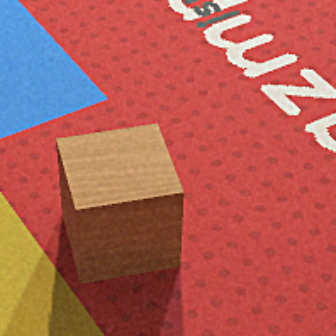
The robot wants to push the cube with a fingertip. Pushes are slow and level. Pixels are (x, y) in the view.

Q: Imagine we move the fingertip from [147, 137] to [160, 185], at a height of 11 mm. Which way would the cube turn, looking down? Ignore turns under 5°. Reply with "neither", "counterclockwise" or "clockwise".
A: clockwise
